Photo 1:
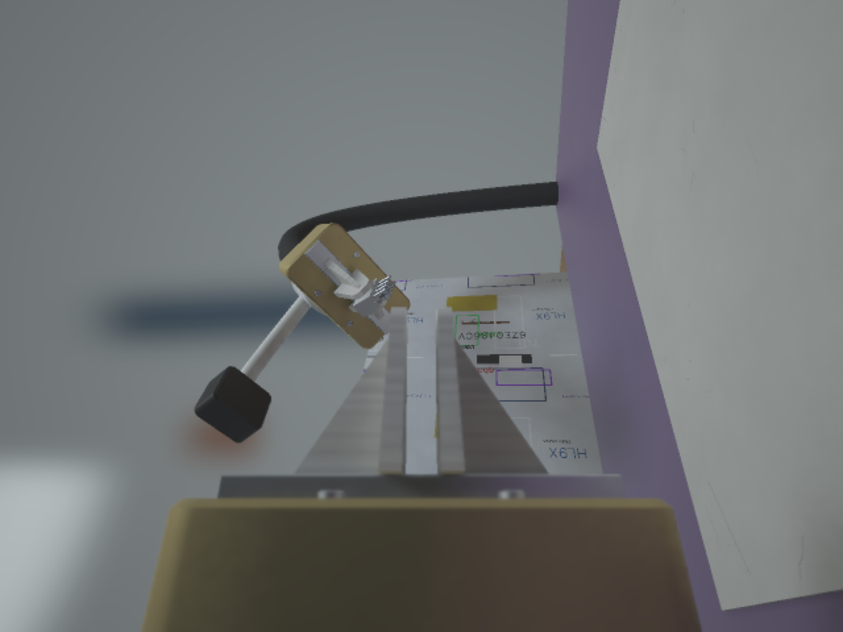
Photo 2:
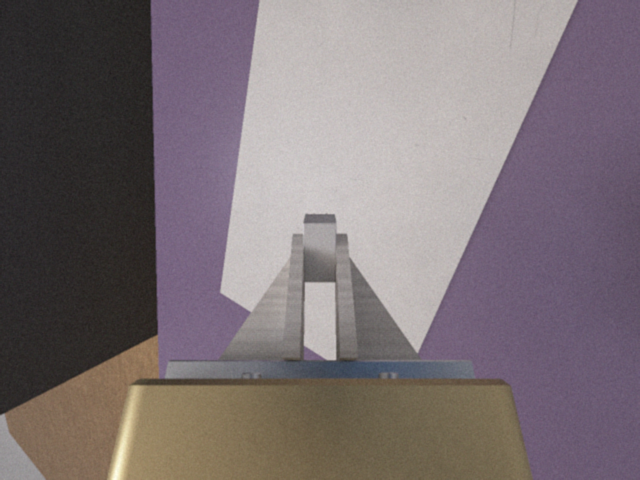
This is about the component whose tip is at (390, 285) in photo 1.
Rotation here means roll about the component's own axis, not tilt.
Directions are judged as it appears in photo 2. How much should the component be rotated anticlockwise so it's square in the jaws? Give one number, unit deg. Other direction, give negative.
0.0
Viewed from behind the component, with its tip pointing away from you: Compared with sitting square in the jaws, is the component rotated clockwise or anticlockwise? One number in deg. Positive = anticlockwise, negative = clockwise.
0.0
